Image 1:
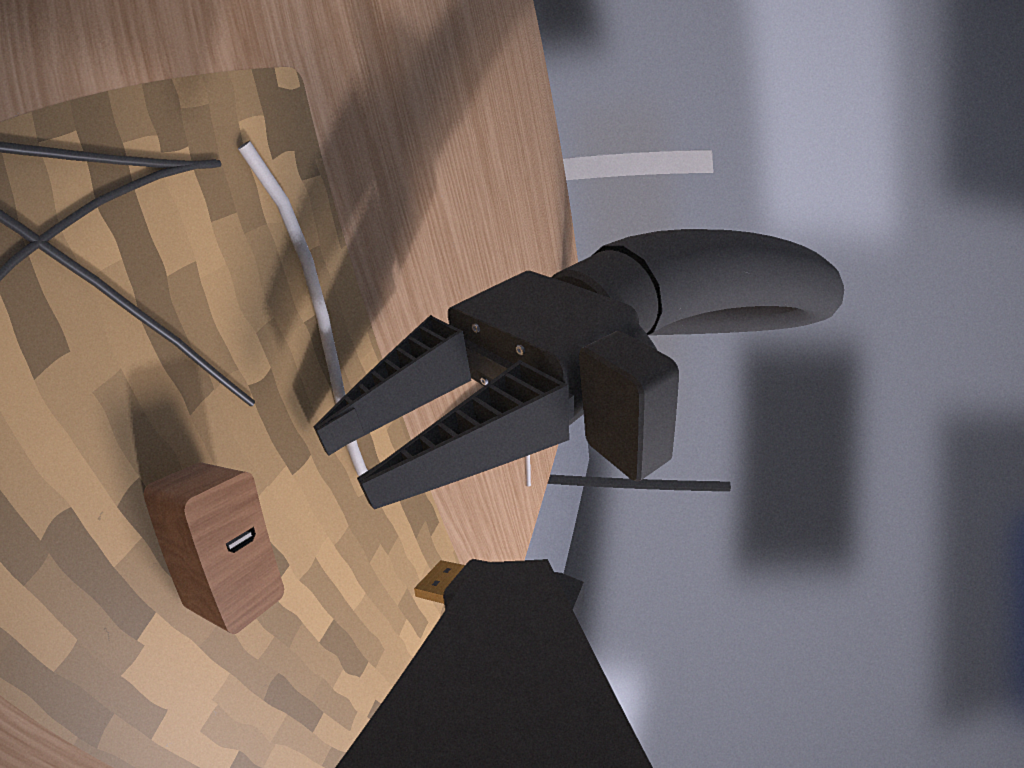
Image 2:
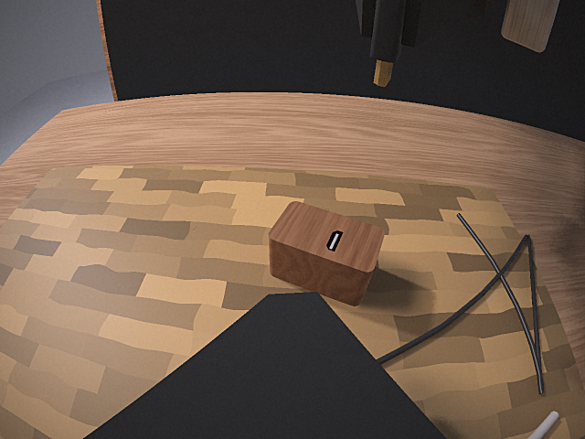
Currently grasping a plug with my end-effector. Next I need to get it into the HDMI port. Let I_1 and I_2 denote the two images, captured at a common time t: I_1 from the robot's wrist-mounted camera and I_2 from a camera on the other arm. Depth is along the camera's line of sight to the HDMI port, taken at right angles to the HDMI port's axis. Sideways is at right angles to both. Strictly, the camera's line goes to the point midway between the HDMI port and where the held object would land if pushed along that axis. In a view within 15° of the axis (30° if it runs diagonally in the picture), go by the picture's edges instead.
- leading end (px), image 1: (428,580)
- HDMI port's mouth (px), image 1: (241,541)
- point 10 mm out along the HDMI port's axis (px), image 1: (259,547)
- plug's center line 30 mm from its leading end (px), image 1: (539,602)
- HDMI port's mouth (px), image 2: (334,240)
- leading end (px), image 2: (381,81)
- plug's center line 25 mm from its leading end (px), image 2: (391,13)
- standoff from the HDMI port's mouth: 8.12 cm
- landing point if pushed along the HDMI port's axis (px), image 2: (349,240)
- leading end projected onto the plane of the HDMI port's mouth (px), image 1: (230,527)

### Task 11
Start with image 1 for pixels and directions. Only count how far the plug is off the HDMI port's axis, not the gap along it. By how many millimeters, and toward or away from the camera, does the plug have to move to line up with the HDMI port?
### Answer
7.0 mm away from the camera.

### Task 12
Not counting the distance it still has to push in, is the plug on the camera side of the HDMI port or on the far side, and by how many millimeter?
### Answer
On the camera side, 7.0 mm.

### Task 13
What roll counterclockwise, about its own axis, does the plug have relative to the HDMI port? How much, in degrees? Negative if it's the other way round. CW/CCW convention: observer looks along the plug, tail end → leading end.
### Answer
0

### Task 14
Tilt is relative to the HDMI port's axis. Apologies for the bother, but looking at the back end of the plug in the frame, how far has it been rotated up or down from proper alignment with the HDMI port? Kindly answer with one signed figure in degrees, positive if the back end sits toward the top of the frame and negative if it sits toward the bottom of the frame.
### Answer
-2°

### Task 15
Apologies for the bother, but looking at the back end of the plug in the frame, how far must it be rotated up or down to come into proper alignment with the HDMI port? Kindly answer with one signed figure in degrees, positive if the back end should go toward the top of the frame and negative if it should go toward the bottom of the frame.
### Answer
+2°

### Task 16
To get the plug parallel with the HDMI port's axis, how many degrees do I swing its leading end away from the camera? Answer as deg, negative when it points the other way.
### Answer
-1
